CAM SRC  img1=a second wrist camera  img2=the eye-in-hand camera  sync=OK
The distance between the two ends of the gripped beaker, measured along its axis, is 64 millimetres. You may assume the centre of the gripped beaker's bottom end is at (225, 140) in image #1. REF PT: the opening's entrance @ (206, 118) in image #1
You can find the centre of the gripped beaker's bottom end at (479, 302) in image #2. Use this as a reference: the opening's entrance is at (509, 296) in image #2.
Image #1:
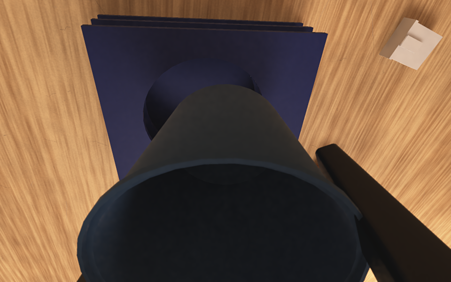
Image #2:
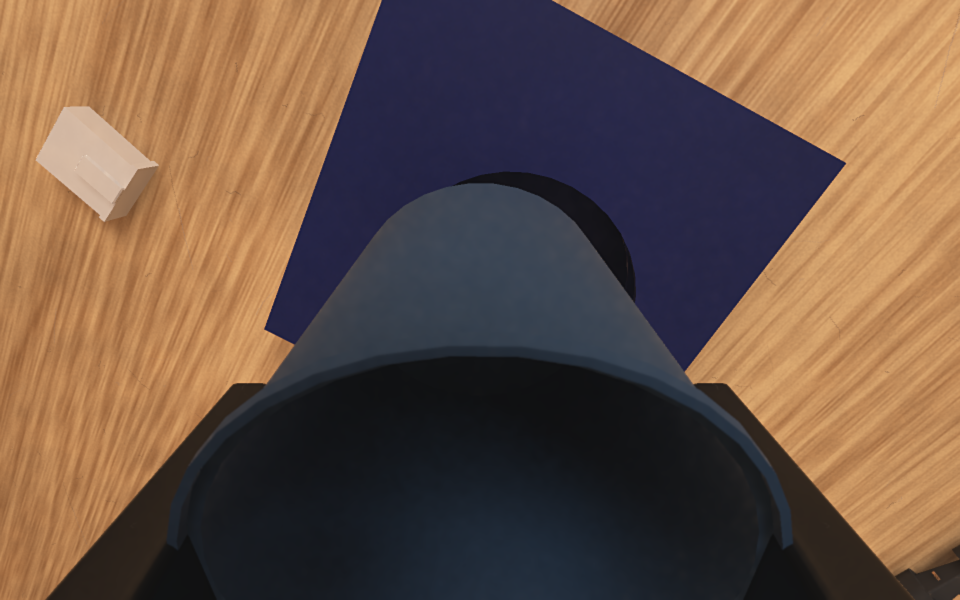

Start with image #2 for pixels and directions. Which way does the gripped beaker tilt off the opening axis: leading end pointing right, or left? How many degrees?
9 degrees left

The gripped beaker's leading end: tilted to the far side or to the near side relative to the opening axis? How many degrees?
7 degrees to the near side

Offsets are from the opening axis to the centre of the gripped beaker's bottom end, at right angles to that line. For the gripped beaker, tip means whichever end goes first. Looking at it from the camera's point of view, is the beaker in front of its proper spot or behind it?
front

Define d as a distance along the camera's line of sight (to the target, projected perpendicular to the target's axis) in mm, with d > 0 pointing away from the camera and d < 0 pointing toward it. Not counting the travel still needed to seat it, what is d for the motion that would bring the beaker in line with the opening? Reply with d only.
3.4
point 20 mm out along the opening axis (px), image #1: (211, 141)
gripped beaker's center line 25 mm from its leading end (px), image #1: (225, 173)
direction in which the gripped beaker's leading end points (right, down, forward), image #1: [0.00, -0.50, 0.87]
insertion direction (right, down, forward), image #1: [-0.18, -0.57, 0.80]
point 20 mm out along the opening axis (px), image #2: (502, 328)
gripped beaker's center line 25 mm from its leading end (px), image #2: (479, 373)
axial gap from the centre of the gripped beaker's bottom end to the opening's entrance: 17.2 mm
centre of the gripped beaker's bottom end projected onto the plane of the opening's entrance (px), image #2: (489, 276)
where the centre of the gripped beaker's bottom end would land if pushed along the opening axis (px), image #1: (219, 121)
